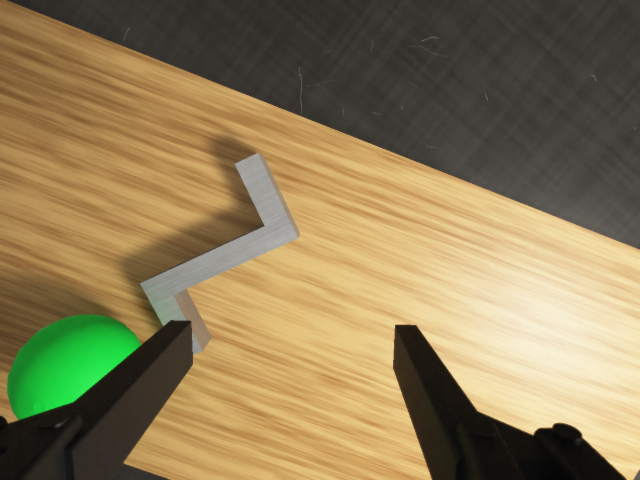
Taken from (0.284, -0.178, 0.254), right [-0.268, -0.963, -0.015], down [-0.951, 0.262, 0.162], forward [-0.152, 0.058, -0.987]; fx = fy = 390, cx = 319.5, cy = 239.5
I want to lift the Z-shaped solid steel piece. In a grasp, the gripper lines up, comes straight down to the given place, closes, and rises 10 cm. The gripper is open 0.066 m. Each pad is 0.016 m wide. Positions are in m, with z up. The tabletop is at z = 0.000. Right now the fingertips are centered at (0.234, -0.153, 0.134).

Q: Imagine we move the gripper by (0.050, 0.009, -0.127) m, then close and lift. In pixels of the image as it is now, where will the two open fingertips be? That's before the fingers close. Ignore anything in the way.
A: (222, 189) and (326, 191)

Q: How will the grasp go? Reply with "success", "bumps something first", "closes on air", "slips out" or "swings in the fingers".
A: success
